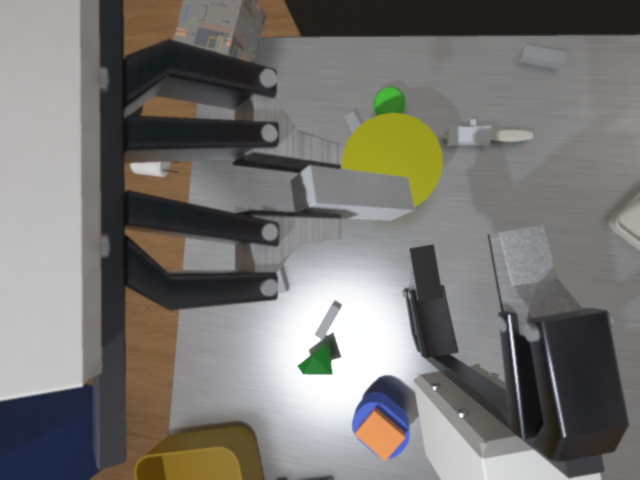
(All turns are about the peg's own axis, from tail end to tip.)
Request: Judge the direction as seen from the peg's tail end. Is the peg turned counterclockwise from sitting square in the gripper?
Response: Yes
